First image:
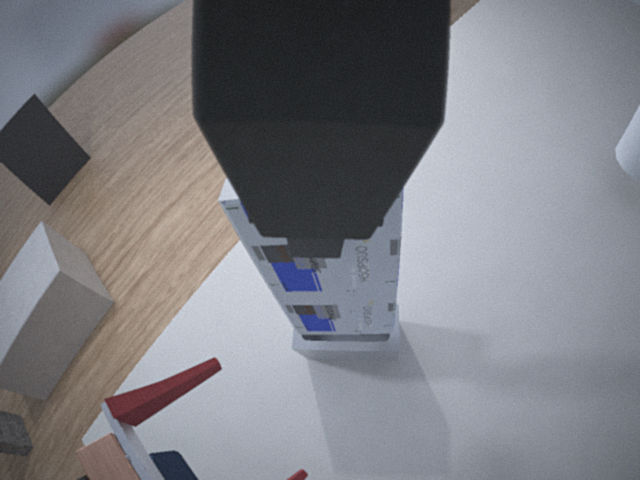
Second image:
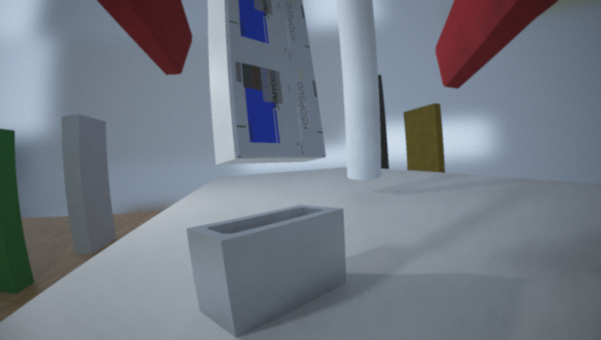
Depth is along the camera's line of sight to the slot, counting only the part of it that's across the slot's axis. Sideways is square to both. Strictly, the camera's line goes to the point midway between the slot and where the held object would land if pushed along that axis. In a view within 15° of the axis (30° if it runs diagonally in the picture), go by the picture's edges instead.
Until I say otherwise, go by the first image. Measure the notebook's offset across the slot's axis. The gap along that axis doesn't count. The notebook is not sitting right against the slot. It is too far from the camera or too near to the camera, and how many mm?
Too near to the camera, by 5.7 mm.

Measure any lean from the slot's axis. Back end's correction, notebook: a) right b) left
b

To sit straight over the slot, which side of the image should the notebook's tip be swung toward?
Right

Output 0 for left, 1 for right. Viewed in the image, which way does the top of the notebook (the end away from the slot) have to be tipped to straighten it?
0

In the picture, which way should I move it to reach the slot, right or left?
left

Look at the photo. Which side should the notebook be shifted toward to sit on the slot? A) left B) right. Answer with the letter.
A

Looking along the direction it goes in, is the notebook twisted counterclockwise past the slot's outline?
Yes.

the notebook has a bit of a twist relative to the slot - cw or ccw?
ccw

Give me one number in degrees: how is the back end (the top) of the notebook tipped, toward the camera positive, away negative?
-5°

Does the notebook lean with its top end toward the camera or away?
away
